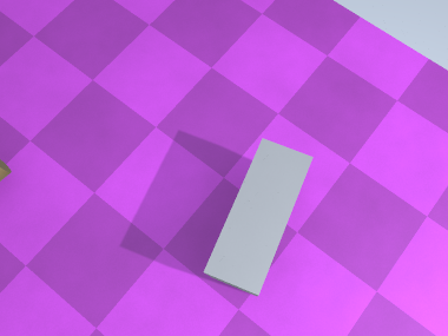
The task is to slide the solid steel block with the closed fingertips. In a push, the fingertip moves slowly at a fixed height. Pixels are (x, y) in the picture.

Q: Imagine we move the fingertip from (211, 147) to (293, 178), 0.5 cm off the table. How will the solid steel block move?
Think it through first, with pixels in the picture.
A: In the picture, it goes mostly right.
The center of mass is at (259, 221). Projected to the push's height, it's at (259, 227).
The push's line passes above the center of mass.
Pushing right, above the center of mass, turns it clockwise.
Answer: It slides, and turns clockwise by about 45° (seen from above).
